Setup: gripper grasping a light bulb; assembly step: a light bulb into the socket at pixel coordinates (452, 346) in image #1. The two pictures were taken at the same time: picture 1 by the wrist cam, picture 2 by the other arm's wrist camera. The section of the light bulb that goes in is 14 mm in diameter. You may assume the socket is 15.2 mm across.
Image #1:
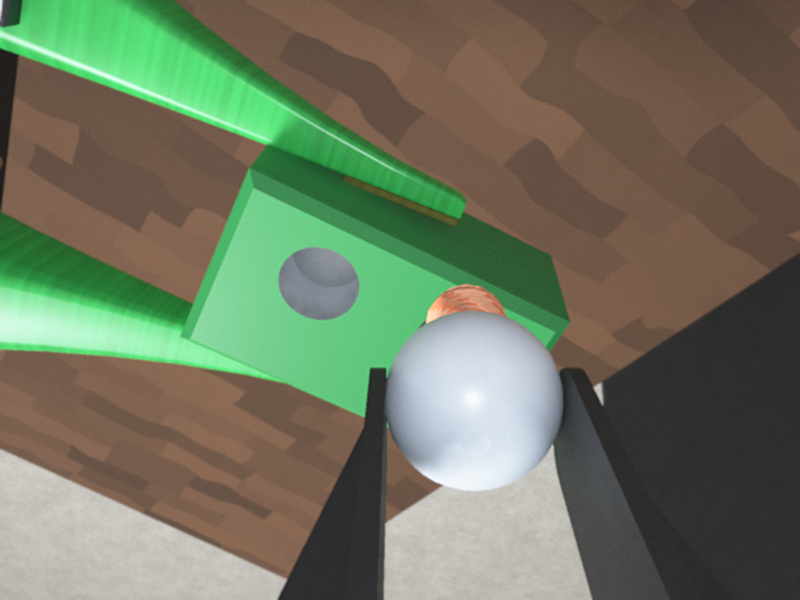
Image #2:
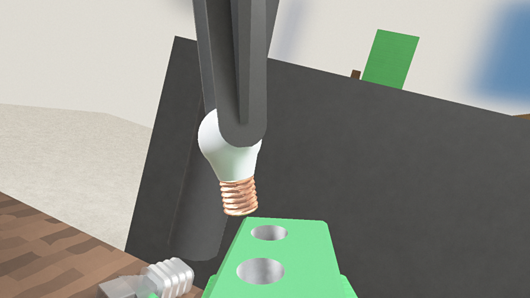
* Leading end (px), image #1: [466, 321]
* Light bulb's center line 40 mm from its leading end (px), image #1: [476, 439]
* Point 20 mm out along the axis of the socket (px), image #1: [452, 408]
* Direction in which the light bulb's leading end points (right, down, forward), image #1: [0.06, -0.33, 0.94]
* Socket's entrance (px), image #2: [269, 232]
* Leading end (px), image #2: [241, 209]
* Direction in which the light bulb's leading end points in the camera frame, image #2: [0.13, 0.98, 0.18]
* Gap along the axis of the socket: 10.4 mm
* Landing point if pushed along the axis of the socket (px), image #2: [241, 234]
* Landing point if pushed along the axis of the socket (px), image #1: [465, 293]
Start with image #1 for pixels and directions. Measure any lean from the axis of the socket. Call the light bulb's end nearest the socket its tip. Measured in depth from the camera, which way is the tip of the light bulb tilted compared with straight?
Away from the camera
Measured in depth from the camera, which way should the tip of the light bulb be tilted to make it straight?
Toward the camera
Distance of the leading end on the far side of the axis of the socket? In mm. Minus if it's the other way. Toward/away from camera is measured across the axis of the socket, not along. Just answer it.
-11.3
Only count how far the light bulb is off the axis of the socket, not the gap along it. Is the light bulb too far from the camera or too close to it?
Too close to the camera, by 11.3 mm.
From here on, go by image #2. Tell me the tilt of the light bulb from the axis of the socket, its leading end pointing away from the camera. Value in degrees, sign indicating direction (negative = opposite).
2.4
